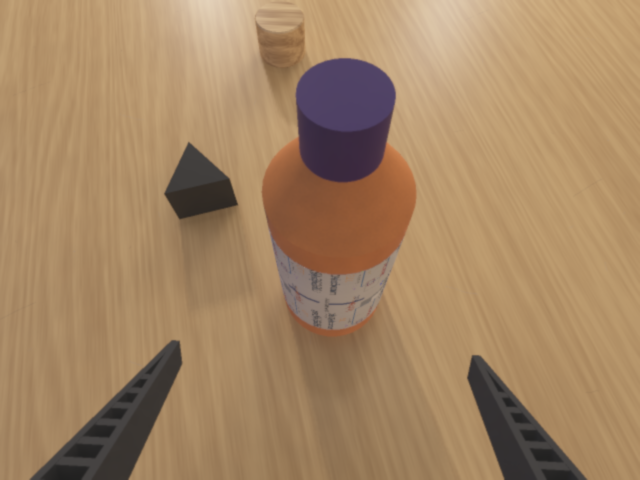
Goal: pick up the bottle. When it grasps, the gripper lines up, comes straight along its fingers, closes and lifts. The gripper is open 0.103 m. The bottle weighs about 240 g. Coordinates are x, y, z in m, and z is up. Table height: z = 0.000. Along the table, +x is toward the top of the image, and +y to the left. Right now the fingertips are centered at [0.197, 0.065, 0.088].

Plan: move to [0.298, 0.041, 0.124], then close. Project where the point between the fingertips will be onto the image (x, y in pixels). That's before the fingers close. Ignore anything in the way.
[385, 77]

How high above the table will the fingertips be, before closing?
0.124 m

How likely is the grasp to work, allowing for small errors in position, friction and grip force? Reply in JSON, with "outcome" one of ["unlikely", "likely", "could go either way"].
{"outcome": "likely"}

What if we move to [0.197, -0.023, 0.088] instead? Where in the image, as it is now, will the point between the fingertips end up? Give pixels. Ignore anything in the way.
[569, 359]

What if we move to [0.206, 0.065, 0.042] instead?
[323, 359]
